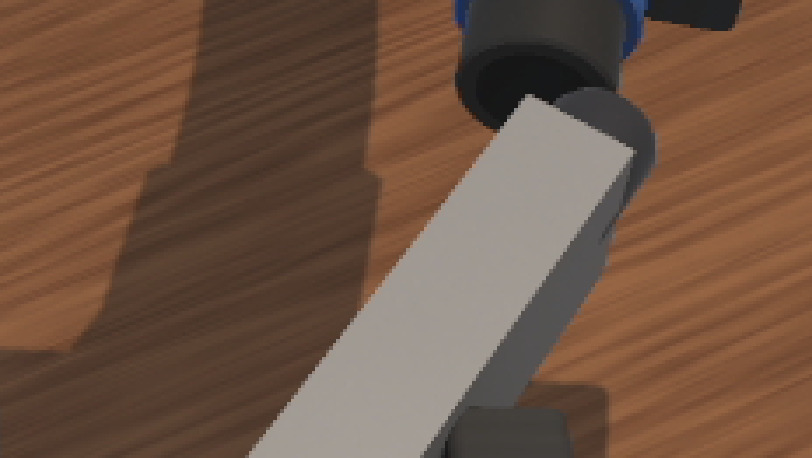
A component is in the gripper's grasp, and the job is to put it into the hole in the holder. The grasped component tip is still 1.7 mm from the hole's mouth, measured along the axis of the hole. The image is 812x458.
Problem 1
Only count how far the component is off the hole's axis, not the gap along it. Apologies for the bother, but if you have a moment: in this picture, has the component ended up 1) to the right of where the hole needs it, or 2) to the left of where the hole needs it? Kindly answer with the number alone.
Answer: 1
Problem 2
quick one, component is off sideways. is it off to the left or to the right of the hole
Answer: to the right
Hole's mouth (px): [534, 94]
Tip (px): [611, 123]
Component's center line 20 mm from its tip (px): [492, 288]
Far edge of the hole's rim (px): [530, 132]
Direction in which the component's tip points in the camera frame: [0.59, -0.57, 0.57]
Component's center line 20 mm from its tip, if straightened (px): [589, 322]
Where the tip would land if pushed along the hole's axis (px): [613, 108]
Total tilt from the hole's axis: 22.4 degrees
